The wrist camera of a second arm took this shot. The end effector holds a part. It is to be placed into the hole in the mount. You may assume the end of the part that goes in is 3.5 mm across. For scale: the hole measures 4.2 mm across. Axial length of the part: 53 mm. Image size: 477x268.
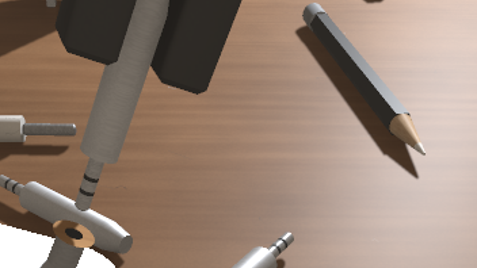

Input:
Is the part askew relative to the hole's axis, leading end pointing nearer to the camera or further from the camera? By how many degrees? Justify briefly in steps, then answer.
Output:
Leading end at (81, 208)
30 mm back along its center line: (121, 85)
If it were straight, that would be at (128, 92)
The difference has a component of 4.1 px further from the camera
At about 1.69 px/mm, that's 4.1 / 1.69 = 2.4 mm
Its rear end leans asin(2.4 / 30) = 5° that way, so its leading end points nearer to the camera
So: nearer, 5°

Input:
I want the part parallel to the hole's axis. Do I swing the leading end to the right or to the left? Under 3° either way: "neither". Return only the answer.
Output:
left

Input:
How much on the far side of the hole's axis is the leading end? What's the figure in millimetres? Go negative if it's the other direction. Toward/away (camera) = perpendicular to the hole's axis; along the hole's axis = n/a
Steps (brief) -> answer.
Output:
Leading end at (81, 208), hole at (73, 233)
Gap along the axis ≈ 0.6 mm
Pushed straight in, it lands at (80, 210)
Its miss has a component of 24.1 px further from the camera
Scale that way ≈ 2.23 px/mm
Offset = 24.1 / 2.23 = 10.8 mm
So: 10.8

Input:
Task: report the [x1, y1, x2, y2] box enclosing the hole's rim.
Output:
[64, 227, 82, 239]

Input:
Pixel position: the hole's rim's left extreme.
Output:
(65, 230)
